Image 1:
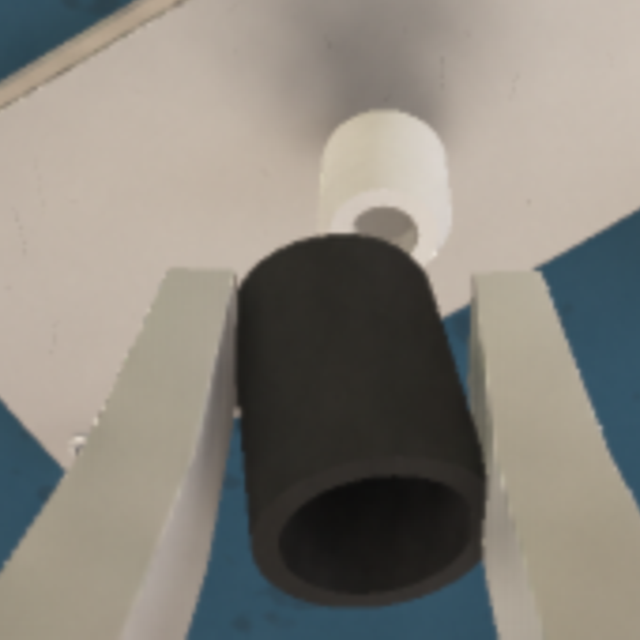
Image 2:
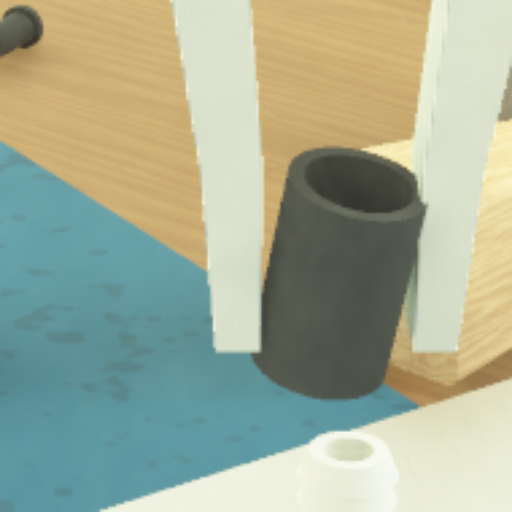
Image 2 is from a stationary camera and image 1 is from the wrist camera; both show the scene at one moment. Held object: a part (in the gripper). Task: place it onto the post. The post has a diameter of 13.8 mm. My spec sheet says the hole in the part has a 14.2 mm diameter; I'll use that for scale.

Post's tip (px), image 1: [383, 235]
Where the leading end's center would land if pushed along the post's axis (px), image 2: [315, 450]
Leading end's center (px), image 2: [318, 362]
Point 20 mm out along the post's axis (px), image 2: [353, 315]
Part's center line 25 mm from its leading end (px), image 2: [355, 199]
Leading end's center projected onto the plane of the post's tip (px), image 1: [338, 238]
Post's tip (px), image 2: [348, 449]
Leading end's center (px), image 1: [332, 310]

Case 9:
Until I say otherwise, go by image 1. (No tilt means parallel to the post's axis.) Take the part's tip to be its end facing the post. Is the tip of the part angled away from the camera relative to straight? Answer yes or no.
no

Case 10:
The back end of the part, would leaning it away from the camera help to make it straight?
No
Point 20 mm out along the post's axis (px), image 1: [383, 349]
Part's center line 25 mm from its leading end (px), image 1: [373, 515]
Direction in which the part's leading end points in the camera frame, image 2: [-0.25, 0.78, 0.58]

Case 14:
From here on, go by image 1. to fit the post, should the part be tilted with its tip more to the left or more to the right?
right

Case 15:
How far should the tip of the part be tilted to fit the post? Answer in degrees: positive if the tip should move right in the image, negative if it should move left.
+9°
